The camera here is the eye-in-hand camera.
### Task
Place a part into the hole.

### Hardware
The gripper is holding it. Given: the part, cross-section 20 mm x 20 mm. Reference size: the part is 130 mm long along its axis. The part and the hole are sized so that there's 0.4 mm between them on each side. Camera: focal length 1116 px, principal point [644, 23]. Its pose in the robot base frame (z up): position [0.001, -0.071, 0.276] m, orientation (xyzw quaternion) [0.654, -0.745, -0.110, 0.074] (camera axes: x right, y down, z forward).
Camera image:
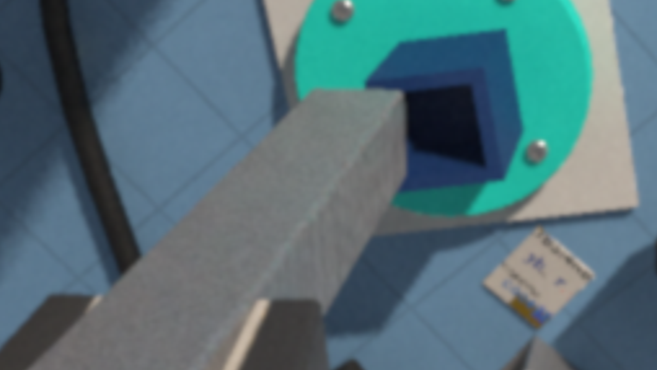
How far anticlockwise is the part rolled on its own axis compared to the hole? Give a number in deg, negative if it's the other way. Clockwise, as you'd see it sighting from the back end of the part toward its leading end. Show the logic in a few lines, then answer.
Across its leading end, its midline runs from [311, 133] to [405, 135]
Matched to the hole, that would run from [312, 140] to [404, 128]
So it's rolled about 9° clockwise
So: -9
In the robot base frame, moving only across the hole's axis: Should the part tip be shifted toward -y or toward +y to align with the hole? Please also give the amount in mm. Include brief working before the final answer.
Move to the right ≈ 13.1 mm, along [-0.13, -0.99, 0.00]
Move toward the bottom of the picture ≈ 4.7 mm, along [-0.99, 0.13, 0.00]
y: 13.1 × -0.99 + 4.7 × 0.13 = -12.4 mm
So: -y, 12.4 mm
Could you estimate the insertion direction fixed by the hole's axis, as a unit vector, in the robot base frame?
[0.00, 0.00, -1.00]
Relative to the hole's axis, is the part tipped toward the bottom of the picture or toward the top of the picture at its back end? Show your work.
Leading end at [358, 134]
50 mm back along its center line: [283, 231]
If it were straight, that would be at [276, 238]
The difference has a component of 7.7 px toward the top of the picture
At about 5.41 px/mm, that's 7.7 / 5.41 = 1.4 mm
Its back end leans asin(1.4 / 50) = 2° that way, so its leading end points toward the bottom of the picture
So: up
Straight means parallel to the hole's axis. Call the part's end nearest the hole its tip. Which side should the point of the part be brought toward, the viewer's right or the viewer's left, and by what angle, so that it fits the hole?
The viewer's right, 2°
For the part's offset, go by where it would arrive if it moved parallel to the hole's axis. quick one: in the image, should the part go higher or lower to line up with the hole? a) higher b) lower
b
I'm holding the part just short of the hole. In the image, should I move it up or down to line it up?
down
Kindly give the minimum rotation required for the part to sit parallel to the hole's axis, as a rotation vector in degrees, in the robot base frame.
[-2, -1, 0]
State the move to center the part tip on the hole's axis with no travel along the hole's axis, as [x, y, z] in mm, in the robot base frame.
[-6.4, -12.3, 0.0]
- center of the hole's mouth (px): [434, 131]
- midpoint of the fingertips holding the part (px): [192, 343]
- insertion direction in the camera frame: [0.03, -0.26, 0.96]
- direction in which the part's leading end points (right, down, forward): [0.01, -0.23, 0.97]
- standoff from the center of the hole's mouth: 14.5 mm
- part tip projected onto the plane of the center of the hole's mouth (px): [376, 111]
